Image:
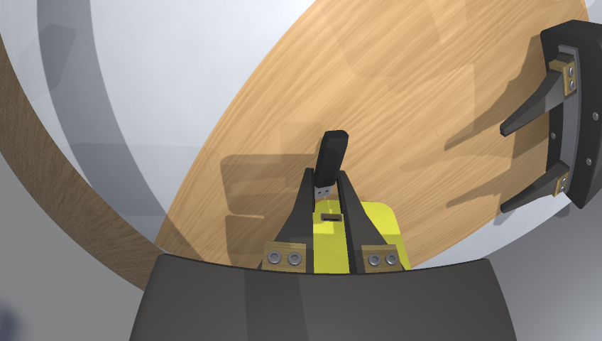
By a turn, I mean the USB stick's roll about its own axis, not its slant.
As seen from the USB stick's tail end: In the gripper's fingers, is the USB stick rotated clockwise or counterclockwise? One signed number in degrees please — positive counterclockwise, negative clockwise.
21

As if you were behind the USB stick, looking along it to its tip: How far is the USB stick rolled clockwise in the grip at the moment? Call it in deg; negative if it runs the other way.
-21

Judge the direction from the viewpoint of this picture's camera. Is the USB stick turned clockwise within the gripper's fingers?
No
